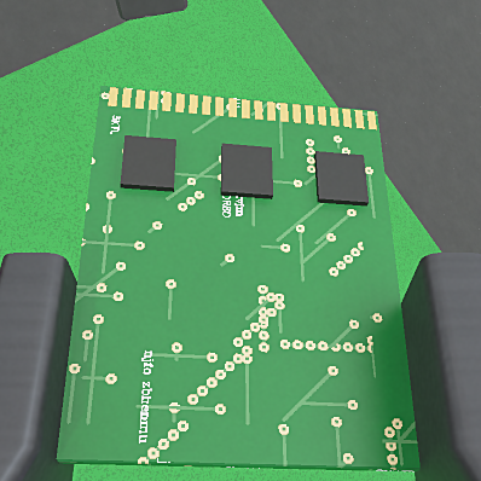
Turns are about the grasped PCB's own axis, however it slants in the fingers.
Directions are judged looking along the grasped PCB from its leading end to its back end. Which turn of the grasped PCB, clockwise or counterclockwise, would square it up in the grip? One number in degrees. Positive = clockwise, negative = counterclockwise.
8

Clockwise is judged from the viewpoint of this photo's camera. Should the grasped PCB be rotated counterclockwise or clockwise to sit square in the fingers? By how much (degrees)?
counterclockwise, 8°

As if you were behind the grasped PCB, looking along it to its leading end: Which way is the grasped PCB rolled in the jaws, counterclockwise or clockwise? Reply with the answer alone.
clockwise

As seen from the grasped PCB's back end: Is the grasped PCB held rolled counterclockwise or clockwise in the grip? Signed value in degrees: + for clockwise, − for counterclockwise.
8
